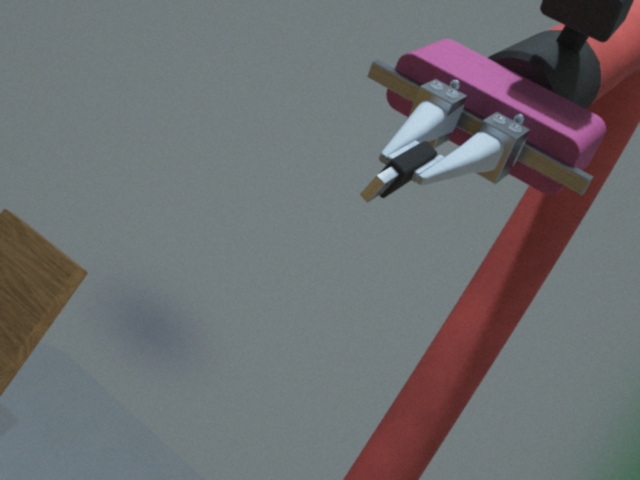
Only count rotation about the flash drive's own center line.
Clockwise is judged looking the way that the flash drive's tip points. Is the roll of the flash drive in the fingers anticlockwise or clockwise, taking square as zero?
Anticlockwise
